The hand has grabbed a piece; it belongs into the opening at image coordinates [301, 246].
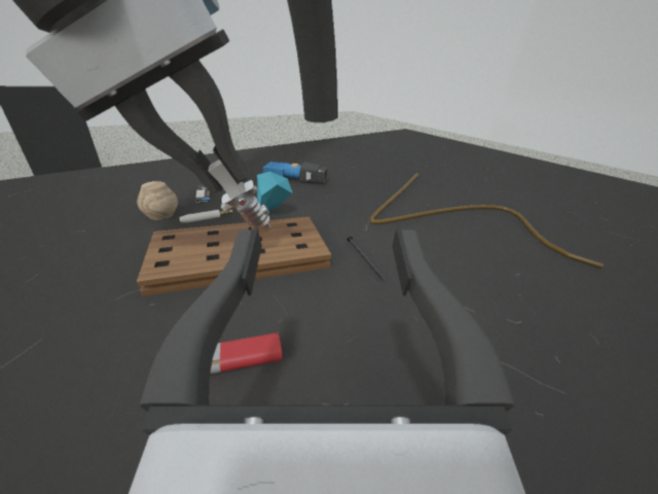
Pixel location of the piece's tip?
(265, 230)

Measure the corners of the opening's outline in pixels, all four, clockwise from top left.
(294, 244), (306, 243), (308, 247), (296, 249)

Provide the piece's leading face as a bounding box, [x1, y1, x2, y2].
[260, 225, 271, 235]

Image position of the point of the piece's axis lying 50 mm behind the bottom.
(228, 179)

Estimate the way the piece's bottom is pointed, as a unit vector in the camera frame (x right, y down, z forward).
[0.38, 0.68, 0.63]

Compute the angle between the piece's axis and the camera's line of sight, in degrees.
59°

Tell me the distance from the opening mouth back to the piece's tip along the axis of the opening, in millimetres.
16.7 mm

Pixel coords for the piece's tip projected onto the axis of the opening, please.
(301, 228)

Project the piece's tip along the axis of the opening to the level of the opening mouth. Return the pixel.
(266, 247)

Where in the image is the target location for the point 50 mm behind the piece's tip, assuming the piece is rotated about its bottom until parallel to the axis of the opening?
(262, 168)

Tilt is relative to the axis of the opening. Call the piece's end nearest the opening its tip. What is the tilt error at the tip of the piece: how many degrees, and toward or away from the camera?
8° away from the camera

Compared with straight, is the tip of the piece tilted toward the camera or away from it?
The tip is tilted 8° away from the camera.

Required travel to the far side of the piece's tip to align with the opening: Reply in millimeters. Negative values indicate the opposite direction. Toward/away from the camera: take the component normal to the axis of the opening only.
1.0

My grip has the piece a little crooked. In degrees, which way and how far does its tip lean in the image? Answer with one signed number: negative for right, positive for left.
-27°

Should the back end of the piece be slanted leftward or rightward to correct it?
It should be slanted rightward.

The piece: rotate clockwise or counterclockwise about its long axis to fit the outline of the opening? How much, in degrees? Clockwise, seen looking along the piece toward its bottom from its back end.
Unclear from this view: probably between 7° clockwise and 33° counterclockwise. A closer look or another angle would help.

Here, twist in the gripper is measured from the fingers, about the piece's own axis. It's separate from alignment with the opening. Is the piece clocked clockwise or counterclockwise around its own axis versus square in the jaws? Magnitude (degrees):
Unclear from this view: probably between 1° clockwise and 38° counterclockwise. I'd look again from closer, or from another side.

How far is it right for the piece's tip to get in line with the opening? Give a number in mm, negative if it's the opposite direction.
28.5

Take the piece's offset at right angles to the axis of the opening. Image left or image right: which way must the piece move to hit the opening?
Image right
